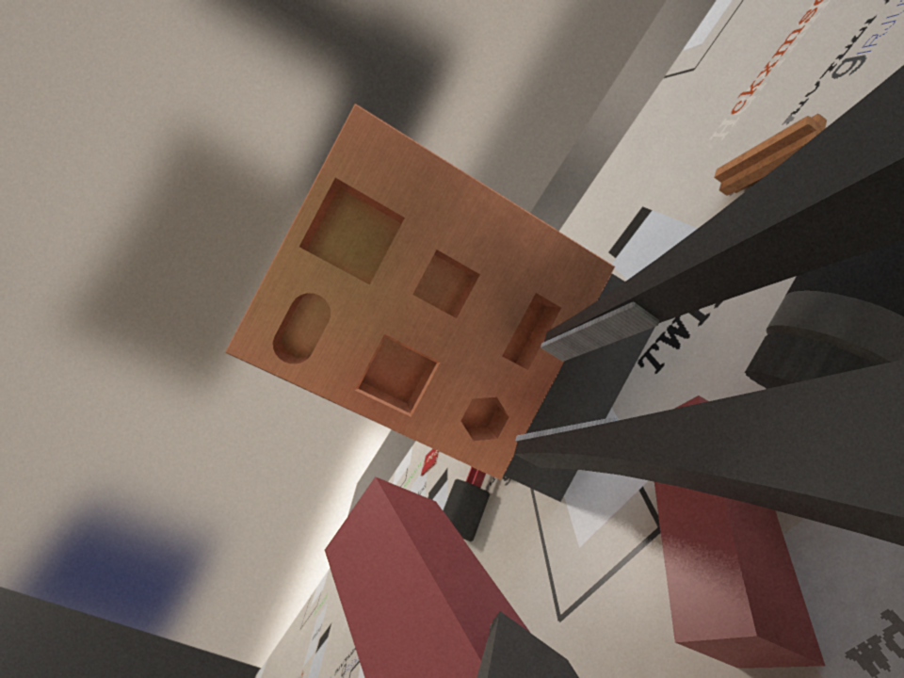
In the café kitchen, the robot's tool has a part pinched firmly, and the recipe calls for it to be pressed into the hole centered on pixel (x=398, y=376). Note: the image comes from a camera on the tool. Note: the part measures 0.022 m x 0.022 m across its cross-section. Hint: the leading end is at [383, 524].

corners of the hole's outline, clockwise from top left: [385, 337], [437, 363], [410, 414], [357, 389]
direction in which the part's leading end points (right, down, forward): [-0.47, -0.30, 0.83]
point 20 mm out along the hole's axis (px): [401, 387]

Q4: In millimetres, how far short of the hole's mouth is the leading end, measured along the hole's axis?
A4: Unclear when looking along the axis: probably 50 to 68 mm. A look from the side would settle it.
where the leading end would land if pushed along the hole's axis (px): [379, 439]
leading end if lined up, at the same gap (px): [412, 425]
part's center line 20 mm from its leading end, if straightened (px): [385, 573]

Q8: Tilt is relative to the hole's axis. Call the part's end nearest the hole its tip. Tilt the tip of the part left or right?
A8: Right

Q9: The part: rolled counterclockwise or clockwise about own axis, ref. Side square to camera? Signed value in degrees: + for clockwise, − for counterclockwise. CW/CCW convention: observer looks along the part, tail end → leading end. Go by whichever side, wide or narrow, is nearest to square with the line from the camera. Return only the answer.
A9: -32

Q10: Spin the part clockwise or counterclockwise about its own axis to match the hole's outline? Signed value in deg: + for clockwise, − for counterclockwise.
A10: -8

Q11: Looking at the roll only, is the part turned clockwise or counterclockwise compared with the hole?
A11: clockwise

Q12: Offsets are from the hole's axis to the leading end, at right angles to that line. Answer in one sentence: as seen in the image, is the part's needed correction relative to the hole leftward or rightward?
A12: Its needed correction is rightward.

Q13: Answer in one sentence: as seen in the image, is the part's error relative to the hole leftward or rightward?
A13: Its error is leftward.

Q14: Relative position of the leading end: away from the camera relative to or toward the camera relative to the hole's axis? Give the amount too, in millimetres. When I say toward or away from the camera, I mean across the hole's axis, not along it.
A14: 25 mm away

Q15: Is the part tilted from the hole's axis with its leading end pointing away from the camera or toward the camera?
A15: toward
